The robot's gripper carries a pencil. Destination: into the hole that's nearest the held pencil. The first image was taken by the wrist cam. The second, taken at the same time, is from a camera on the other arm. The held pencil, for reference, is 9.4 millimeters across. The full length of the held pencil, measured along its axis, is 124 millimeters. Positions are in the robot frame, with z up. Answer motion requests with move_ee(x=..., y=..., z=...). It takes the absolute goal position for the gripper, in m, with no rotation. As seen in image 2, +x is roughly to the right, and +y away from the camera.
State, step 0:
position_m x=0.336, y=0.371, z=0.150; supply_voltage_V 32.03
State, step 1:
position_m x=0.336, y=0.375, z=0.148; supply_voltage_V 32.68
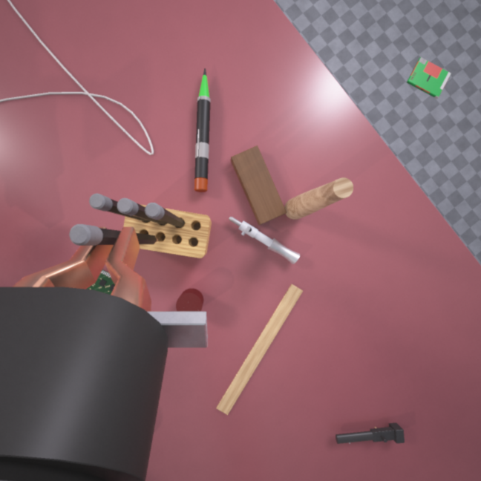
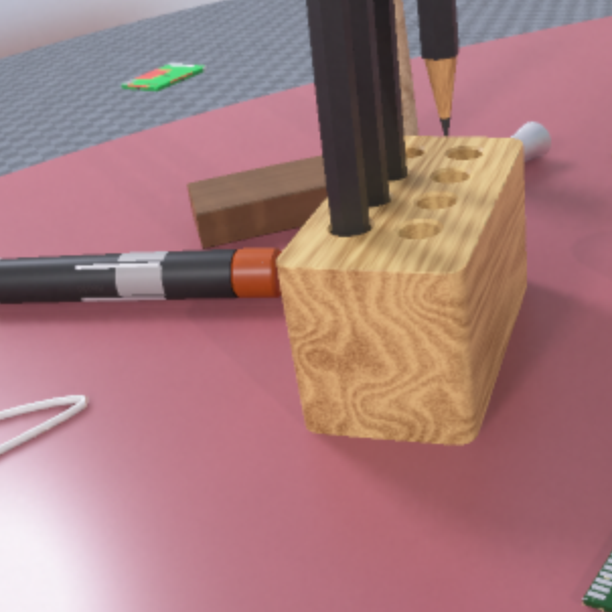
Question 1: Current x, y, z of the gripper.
x=0.336, y=0.375, z=0.148
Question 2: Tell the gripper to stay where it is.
move_ee(x=0.336, y=0.375, z=0.148)
